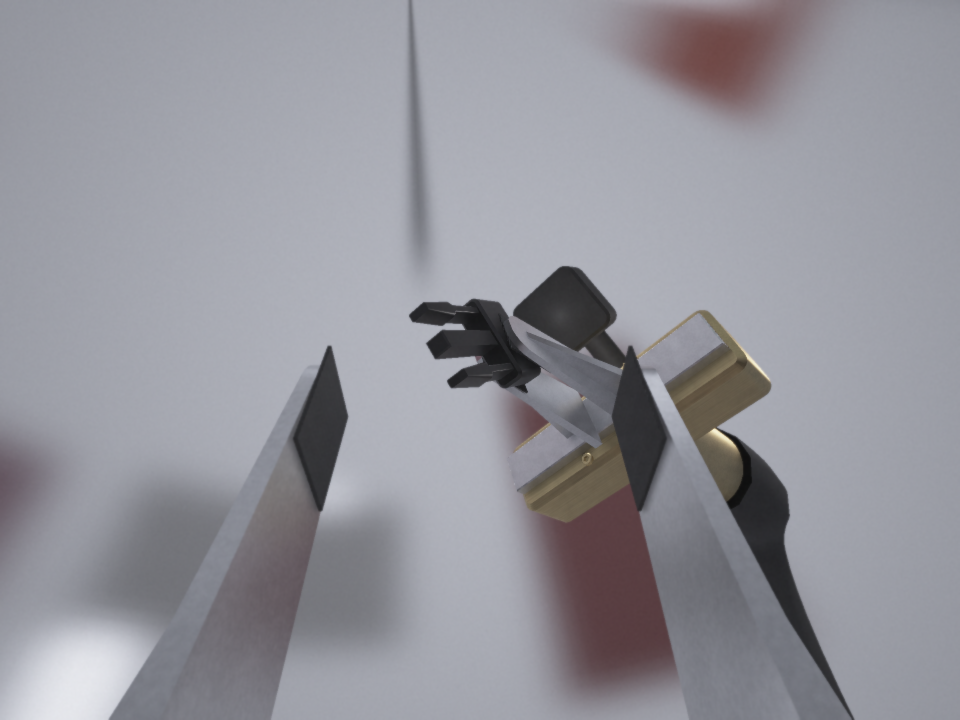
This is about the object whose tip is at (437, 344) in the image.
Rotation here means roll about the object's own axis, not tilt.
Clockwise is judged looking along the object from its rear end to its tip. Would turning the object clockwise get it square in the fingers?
yes

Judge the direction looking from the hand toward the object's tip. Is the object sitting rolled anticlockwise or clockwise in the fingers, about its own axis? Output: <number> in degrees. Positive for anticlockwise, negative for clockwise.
4.5

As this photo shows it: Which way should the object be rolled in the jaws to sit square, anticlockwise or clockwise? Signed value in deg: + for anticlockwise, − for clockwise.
4.5
